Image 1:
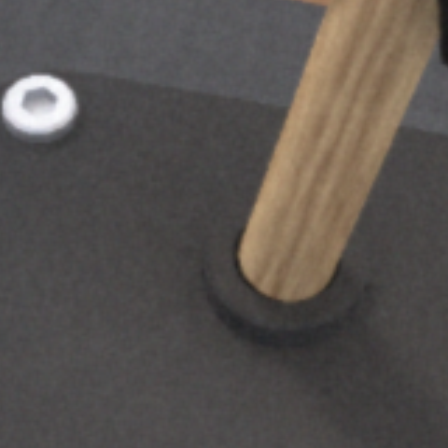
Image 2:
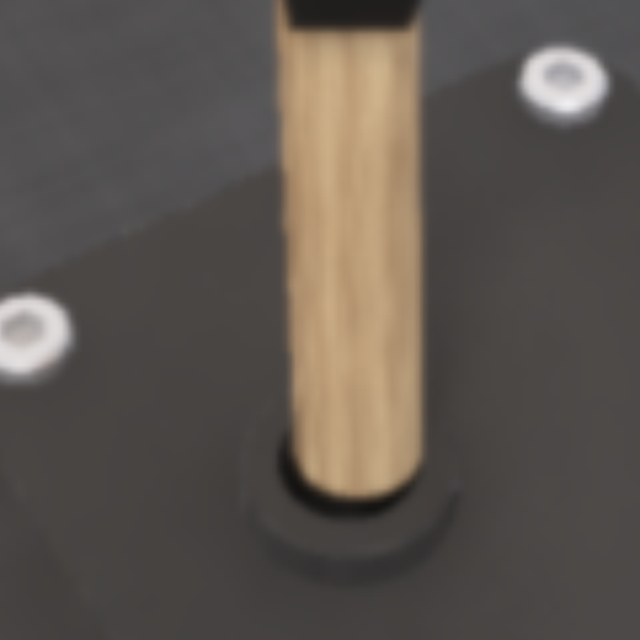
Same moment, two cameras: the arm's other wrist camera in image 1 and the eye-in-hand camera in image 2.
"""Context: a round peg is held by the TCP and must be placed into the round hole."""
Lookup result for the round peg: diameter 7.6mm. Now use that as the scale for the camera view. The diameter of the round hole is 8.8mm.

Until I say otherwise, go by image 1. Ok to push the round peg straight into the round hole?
Not yet. Tilt the round peg's back end 7.1° to the left and 3.2° away from the viewer, pivoting on its lower end. Shift the round peg 0.0007 m away from the viewer. Then slide it straight in.
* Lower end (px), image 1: (286, 257)
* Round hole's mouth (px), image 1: (287, 254)
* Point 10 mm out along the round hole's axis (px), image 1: (297, 184)
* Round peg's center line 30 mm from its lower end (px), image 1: (370, 52)
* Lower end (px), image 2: (359, 448)
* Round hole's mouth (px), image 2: (349, 460)
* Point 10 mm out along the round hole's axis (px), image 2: (349, 355)
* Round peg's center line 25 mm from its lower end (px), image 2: (350, 124)
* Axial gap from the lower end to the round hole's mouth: 0.0007 m
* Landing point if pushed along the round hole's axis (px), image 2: (359, 455)
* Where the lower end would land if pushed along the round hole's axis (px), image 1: (286, 262)
